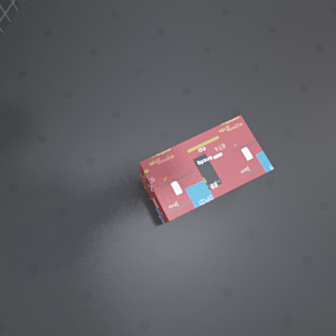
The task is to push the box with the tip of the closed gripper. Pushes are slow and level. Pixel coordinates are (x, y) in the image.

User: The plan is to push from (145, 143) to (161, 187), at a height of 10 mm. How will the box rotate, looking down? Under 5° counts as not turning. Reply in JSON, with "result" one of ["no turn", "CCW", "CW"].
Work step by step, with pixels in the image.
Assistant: In the image, it goes mostly down.
The center of mass is at (197, 175). Projected to the push's height, it's at (193, 180).
The push's line passes left of the center of mass.
Pushing down, left of the center of mass, turns it counterclockwise.
Answer: {"result": "CCW"}
